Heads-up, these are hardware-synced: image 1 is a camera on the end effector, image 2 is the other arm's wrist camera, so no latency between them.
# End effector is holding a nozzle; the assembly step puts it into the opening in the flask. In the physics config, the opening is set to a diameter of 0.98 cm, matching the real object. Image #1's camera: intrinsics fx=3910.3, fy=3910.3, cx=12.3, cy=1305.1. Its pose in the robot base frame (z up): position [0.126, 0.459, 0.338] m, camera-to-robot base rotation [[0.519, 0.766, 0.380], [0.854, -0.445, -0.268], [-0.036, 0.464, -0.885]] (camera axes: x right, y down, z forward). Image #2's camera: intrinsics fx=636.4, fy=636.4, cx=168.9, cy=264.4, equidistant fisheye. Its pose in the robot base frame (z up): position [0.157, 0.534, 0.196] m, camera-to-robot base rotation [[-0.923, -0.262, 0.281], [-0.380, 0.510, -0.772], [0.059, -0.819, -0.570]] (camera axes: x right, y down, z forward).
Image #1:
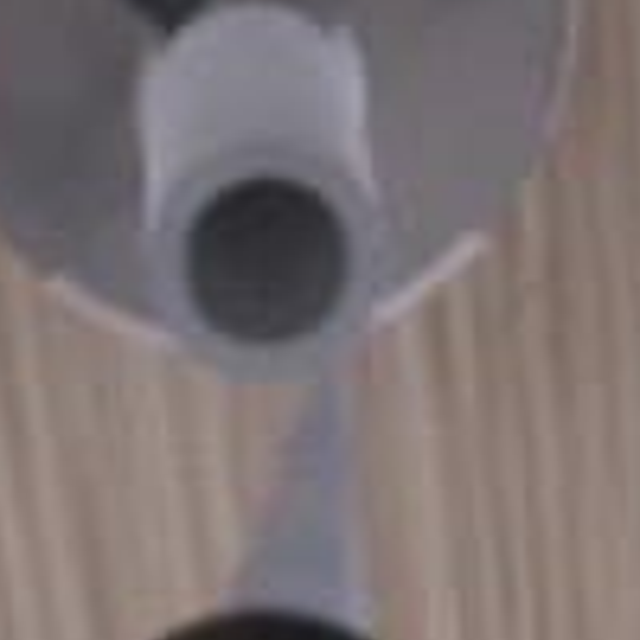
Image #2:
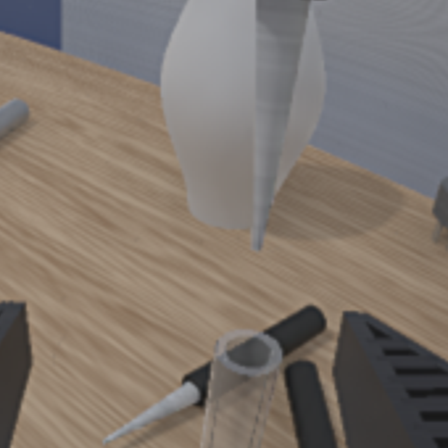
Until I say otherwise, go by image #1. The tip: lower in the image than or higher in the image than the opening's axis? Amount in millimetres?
0 mm

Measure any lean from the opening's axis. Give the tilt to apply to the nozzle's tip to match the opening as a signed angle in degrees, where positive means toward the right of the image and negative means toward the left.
-5°

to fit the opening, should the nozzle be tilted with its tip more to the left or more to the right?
left

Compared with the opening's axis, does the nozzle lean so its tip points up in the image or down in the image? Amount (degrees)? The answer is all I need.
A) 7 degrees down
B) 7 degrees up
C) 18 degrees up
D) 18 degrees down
B

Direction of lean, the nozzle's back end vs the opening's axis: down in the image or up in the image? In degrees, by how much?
7 degrees down
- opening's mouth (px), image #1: [265, 262]
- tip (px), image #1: [327, 378]
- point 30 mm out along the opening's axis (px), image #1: [277, 395]
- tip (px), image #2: [256, 249]
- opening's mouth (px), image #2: [248, 351]
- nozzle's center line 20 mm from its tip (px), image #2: [269, 140]
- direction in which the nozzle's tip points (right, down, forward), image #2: [-0.06, 0.90, 0.44]
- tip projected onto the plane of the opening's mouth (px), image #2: [238, 355]
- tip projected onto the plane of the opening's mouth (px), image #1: [311, 264]

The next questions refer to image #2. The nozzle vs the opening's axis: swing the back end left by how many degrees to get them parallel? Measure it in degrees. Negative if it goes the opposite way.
-2

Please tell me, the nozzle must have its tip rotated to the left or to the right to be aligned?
To the left.
